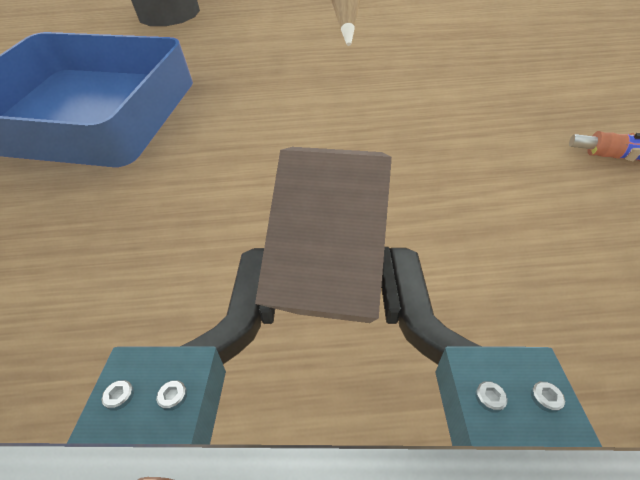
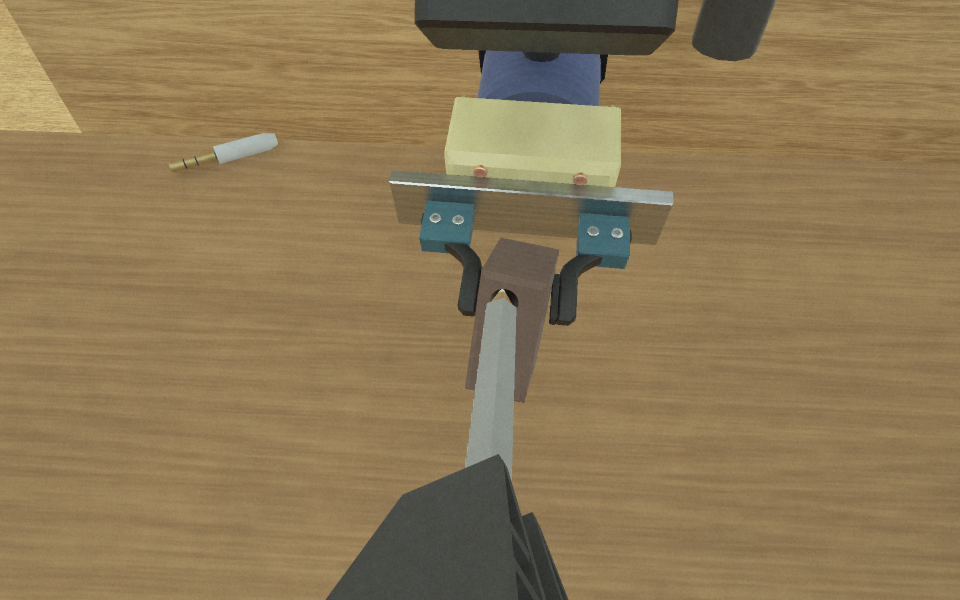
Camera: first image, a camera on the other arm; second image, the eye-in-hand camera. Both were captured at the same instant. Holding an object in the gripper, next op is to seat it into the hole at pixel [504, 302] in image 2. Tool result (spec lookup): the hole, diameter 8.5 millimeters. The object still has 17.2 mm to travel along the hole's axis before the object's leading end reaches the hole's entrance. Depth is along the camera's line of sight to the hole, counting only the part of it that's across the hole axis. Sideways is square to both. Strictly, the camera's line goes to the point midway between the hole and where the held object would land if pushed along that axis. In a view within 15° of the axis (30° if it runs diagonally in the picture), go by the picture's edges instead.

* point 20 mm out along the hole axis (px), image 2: [489, 335]
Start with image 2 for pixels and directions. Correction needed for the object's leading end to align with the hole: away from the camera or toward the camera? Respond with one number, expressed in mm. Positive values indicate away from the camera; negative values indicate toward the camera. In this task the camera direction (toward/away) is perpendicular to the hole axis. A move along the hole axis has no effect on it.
+12.2
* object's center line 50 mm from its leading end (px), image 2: [492, 405]
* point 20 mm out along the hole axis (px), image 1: [356, 78]
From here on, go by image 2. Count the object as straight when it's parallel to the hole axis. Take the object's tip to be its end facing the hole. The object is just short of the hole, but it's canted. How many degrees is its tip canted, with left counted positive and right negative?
+8°
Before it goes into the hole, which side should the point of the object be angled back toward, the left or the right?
It should be angled back toward the right.
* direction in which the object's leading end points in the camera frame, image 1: [0.04, 0.98, -0.21]
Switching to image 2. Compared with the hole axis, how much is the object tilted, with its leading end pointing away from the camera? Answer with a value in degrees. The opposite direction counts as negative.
+4
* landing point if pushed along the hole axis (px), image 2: [514, 264]
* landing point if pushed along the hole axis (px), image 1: [338, 131]
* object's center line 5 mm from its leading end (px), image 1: [347, 20]
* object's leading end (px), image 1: [348, 44]
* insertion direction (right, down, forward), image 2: [0.24, -0.44, 0.86]
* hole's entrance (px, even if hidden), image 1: [346, 165]
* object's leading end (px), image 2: [502, 290]
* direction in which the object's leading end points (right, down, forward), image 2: [0.08, -0.44, 0.90]
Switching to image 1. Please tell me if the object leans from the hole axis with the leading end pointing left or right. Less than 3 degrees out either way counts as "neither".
right
